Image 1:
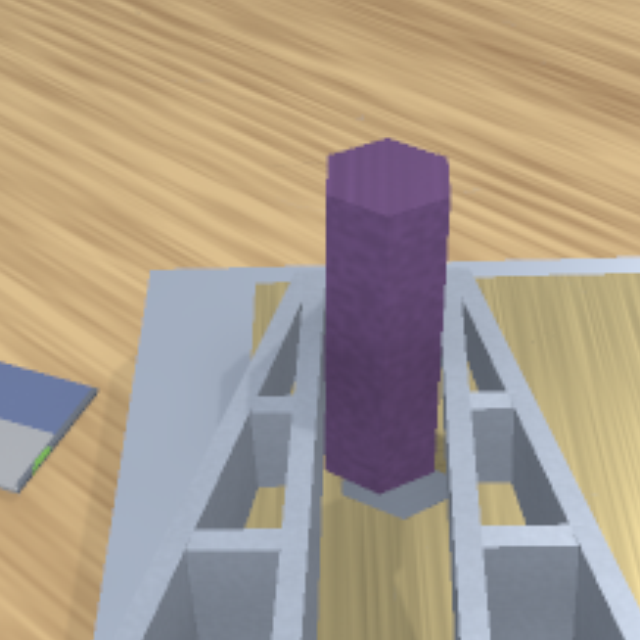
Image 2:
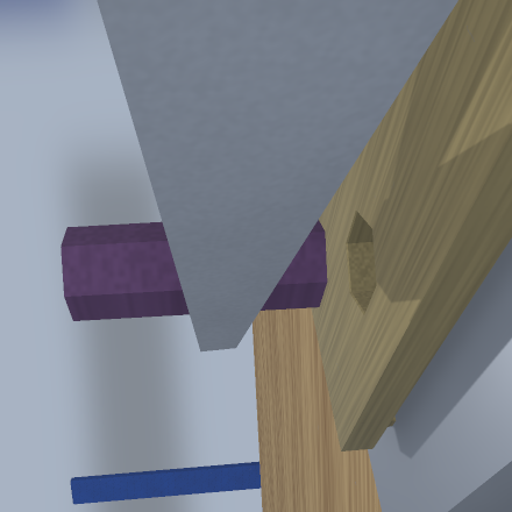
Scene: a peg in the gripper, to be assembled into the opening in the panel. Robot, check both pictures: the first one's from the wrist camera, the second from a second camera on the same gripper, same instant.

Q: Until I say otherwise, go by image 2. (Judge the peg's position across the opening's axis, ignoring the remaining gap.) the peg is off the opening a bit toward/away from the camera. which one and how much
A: toward, 5.9 mm
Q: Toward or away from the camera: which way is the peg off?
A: Toward the camera
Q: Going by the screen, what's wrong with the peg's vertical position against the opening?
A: It's high
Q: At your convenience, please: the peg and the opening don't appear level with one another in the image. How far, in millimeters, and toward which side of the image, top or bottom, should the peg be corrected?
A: Toward the bottom, 0.9 mm
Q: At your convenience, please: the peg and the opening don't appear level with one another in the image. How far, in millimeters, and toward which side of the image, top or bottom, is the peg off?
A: Toward the top, 0.9 mm
